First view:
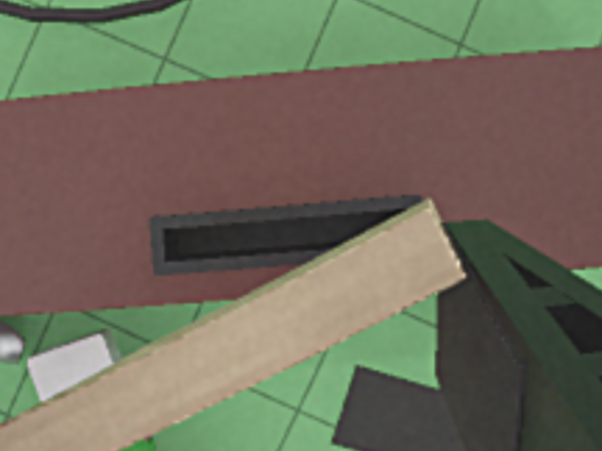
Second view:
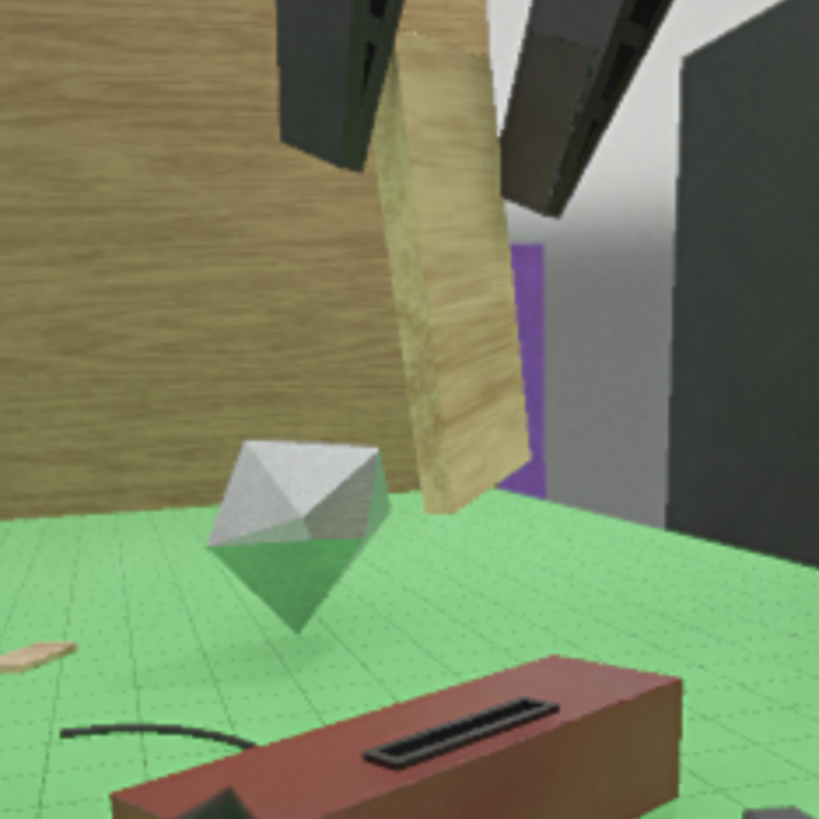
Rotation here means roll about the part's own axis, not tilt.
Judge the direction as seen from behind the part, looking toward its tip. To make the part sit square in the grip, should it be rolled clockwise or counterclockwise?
Clockwise
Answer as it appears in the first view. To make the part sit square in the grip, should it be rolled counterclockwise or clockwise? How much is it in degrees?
23° clockwise
